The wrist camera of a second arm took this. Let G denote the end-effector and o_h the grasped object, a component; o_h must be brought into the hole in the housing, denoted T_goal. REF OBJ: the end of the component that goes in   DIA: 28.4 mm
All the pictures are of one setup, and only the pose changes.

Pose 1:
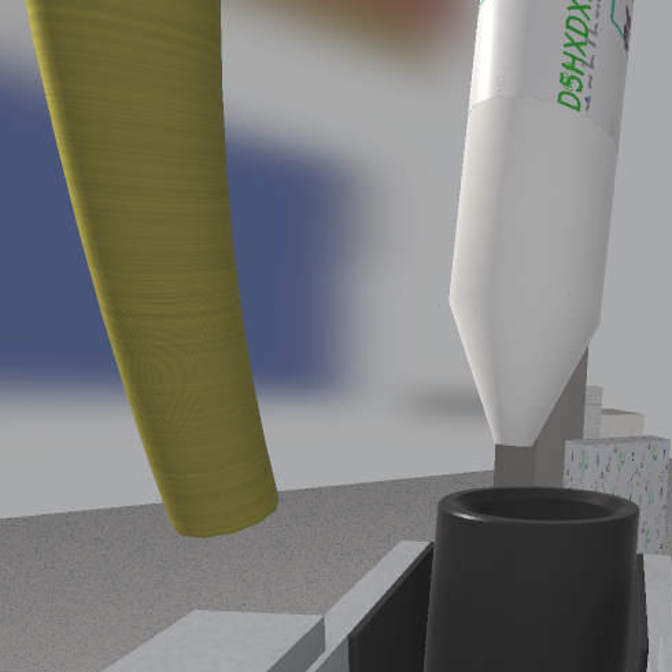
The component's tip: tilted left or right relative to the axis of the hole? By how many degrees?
Left, 1.3°

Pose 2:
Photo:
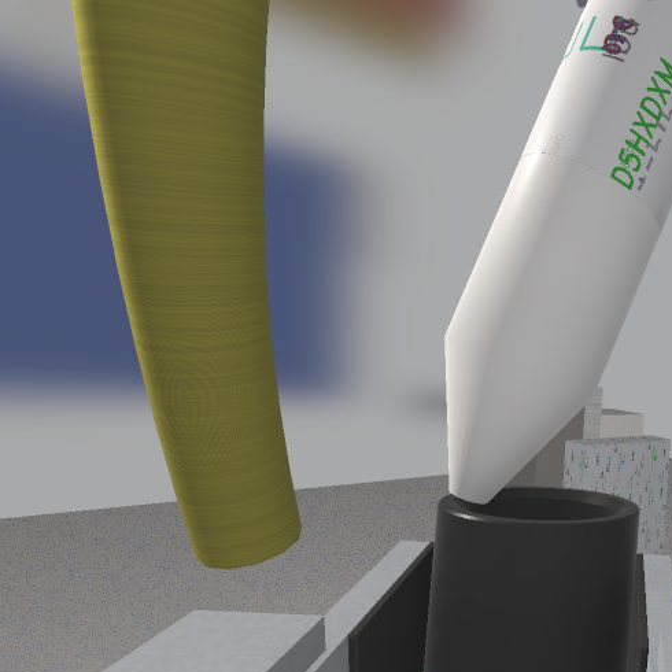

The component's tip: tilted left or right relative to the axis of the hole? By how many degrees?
Left, 17.2°

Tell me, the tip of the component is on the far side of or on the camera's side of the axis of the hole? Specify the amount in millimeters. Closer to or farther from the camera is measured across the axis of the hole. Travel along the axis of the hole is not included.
Camera's side, 3 mm

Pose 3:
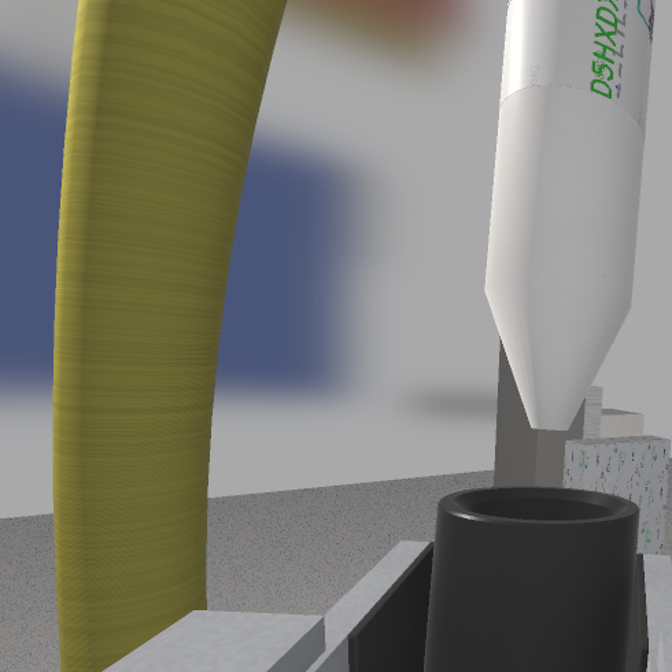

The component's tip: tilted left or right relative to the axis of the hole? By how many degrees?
0.0°

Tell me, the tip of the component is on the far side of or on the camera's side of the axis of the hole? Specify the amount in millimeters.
0 mm

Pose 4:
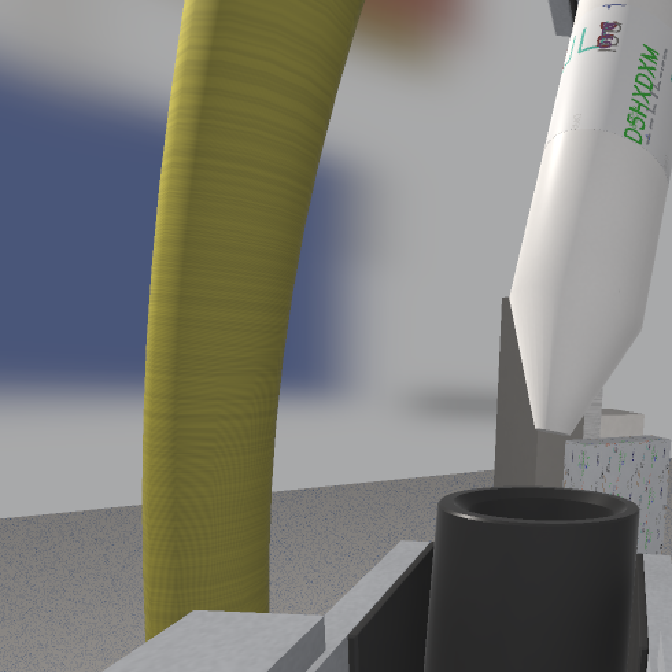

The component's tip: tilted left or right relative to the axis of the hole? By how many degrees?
Left, 7.0°

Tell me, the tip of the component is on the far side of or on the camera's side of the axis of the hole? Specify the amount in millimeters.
Far side, 3 mm
